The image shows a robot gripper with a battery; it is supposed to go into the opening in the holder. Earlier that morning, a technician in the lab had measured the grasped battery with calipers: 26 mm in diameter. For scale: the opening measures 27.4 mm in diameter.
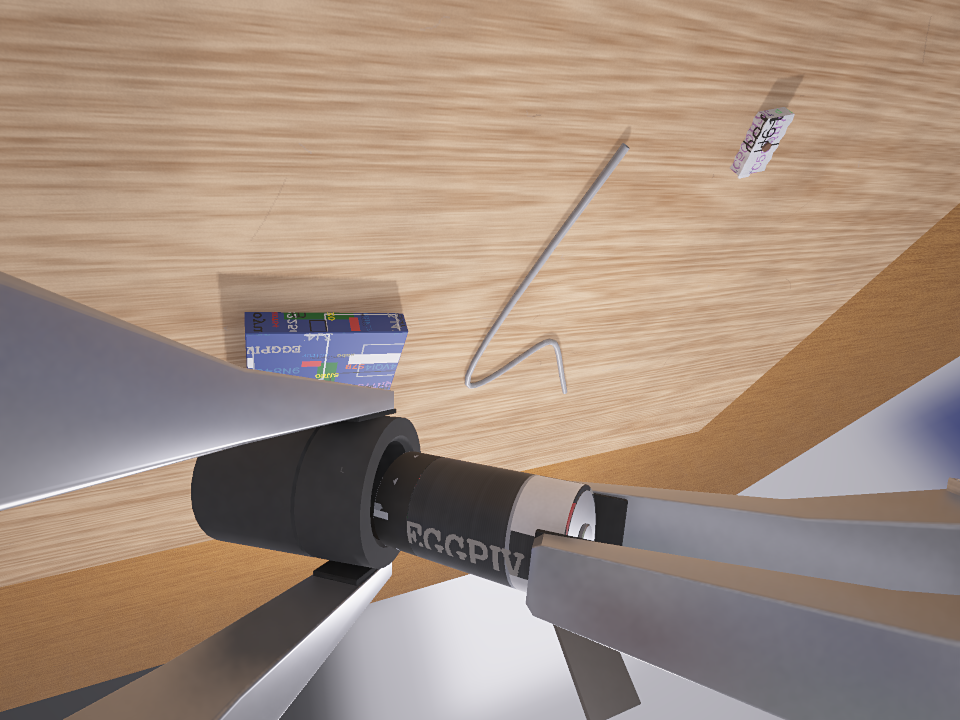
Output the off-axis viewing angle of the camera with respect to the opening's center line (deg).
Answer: 68°
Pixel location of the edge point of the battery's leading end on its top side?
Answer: (415, 451)
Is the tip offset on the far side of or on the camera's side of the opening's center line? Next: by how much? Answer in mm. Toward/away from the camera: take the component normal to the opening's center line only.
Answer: Camera's side, 2 mm
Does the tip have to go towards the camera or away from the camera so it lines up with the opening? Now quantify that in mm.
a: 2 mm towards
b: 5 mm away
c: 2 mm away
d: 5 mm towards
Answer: c
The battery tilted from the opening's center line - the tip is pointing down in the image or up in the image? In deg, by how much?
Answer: Up, 5°
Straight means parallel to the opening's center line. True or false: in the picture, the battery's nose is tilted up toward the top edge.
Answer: True
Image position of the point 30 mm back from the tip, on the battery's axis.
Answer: (501, 523)
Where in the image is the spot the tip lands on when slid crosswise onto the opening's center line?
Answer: (408, 491)
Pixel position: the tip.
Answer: (404, 498)
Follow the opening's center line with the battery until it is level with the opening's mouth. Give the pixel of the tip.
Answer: (391, 496)
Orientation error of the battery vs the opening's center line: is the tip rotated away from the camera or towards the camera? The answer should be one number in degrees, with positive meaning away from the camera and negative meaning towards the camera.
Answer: 14
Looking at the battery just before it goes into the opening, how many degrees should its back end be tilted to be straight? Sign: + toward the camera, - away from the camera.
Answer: -14°
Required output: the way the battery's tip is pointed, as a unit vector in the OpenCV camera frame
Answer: [-0.87, -0.05, 0.50]
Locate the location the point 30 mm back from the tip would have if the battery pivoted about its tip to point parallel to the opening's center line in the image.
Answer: (510, 512)
